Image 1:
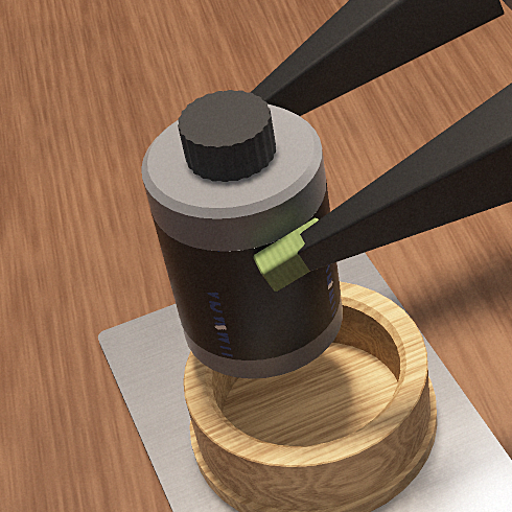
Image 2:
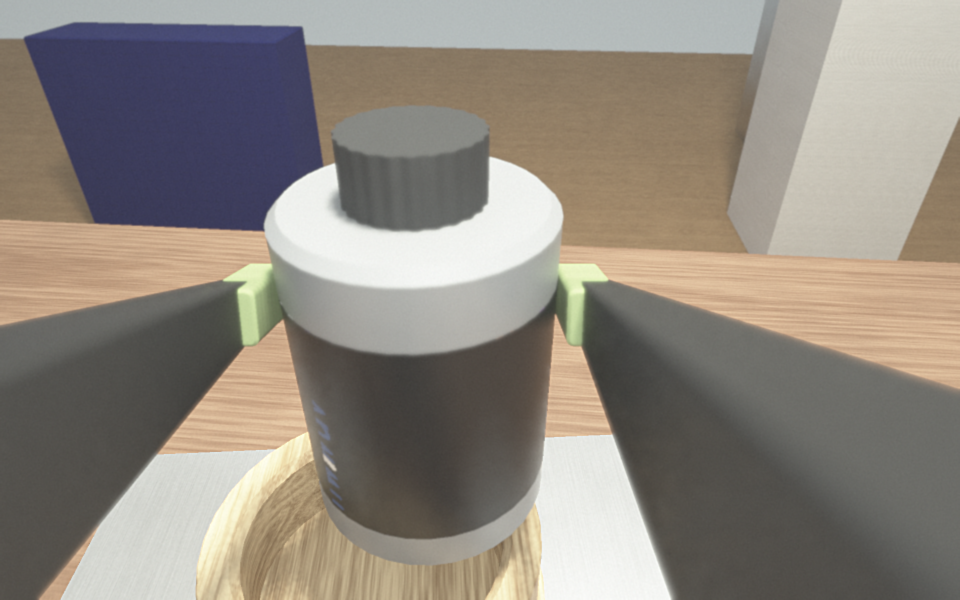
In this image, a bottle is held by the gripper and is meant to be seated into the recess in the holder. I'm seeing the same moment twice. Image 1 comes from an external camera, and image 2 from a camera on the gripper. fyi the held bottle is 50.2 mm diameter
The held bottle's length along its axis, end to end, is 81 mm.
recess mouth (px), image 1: (305, 365)
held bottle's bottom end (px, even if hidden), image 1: (264, 322)
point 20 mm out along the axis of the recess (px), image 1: (298, 323)
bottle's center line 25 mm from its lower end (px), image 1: (253, 265)
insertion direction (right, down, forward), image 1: [0.05, 0.71, 0.70]
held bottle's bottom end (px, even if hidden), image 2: (432, 471)
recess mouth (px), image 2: (374, 530)
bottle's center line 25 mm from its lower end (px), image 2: (427, 391)
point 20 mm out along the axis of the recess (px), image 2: (365, 471)
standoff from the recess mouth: 11.0 mm
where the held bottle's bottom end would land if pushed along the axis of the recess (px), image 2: (434, 502)
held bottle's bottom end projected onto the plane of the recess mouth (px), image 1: (268, 345)

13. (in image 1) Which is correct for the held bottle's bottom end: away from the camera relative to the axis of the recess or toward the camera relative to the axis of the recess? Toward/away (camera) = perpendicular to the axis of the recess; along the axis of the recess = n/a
away

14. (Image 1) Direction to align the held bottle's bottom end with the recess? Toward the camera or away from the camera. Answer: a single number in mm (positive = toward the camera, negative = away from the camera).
11.7

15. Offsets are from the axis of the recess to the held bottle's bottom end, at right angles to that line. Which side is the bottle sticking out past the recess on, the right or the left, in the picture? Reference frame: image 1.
left
